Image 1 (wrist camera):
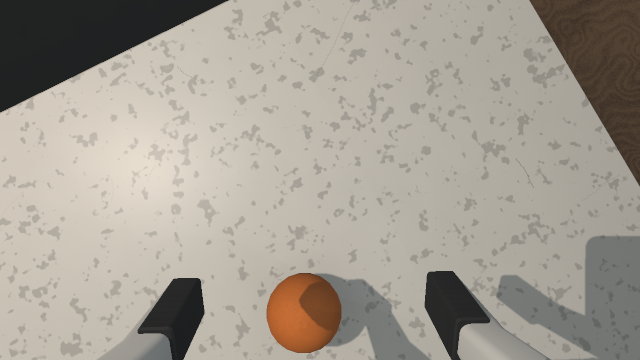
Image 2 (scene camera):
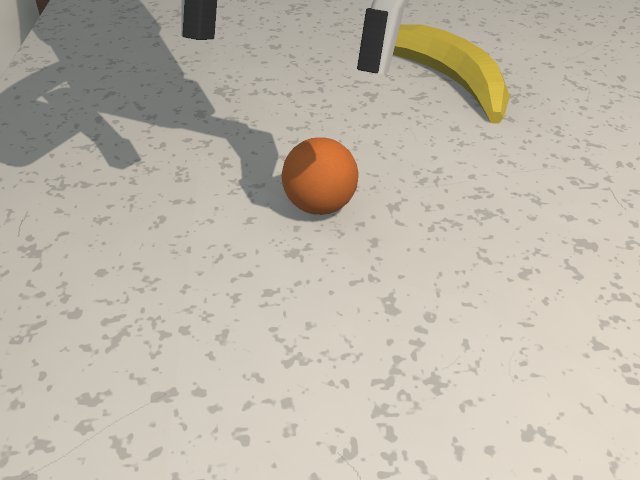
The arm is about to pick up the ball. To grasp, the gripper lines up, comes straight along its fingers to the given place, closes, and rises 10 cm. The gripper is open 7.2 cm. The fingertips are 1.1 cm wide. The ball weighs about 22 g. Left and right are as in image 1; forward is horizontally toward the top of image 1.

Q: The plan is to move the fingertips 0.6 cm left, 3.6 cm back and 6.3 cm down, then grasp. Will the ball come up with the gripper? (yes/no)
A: no

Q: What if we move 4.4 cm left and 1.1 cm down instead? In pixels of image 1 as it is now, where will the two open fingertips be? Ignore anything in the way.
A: [85, 289] and [291, 283]

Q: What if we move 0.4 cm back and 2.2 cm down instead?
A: [220, 291] and [407, 286]

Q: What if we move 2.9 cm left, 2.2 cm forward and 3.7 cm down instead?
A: [163, 222] and [330, 218]

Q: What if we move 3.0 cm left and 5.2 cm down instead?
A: [175, 268] and [327, 264]

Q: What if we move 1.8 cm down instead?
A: [218, 284] and [410, 278]

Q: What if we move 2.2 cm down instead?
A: [221, 281] and [407, 276]

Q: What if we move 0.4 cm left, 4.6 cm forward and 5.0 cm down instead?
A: [229, 170] and [380, 167]
